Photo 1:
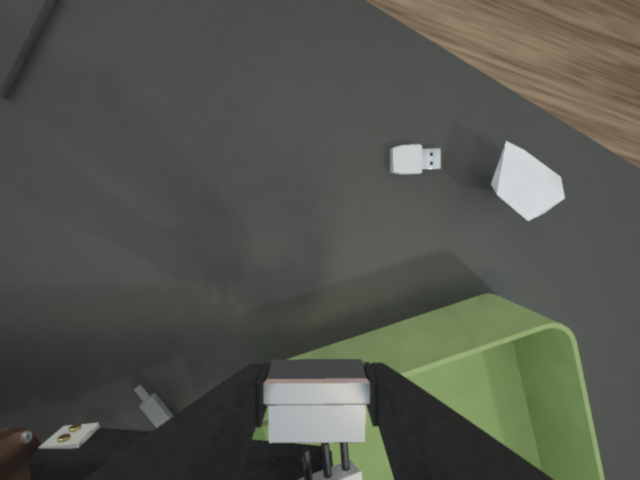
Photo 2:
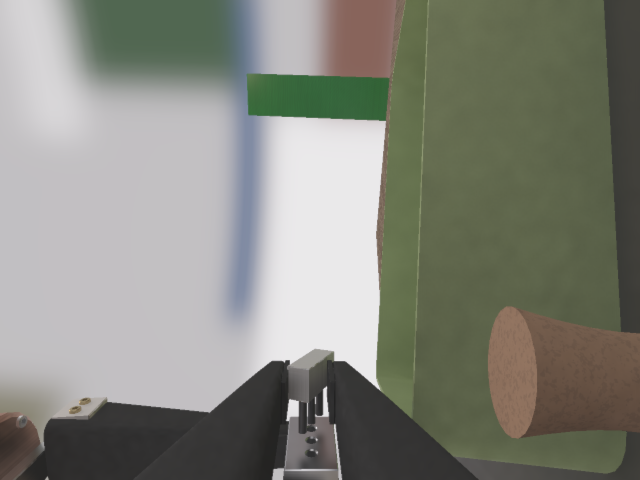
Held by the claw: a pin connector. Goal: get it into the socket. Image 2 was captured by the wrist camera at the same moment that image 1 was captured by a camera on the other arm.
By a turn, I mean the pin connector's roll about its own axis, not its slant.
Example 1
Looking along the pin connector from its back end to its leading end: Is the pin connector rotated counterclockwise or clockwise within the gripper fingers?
Clockwise

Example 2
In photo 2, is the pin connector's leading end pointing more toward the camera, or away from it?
Away
